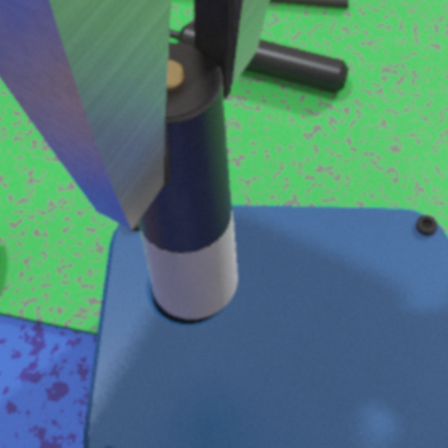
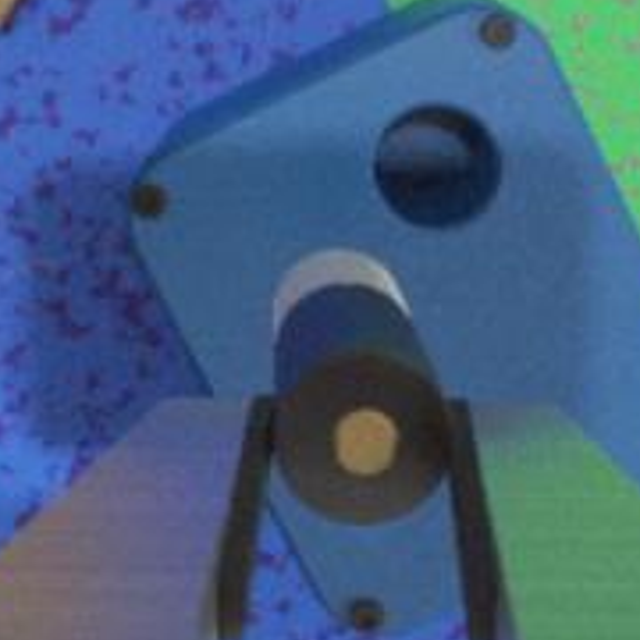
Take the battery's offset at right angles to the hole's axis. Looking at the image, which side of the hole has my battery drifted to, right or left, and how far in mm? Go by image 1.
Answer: Right, 1.2 mm
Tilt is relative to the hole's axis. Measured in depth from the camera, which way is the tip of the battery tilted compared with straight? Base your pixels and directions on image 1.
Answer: Toward the camera
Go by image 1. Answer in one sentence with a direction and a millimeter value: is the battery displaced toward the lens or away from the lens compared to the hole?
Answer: It is displaced 16.5 mm toward the lens.
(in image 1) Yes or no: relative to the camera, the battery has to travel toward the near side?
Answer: No
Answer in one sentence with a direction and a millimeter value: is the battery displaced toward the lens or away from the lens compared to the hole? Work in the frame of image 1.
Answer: It is displaced 16.5 mm toward the lens.
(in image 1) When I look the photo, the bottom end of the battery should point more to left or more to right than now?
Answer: left
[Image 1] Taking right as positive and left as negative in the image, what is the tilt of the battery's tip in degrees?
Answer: 1.8°
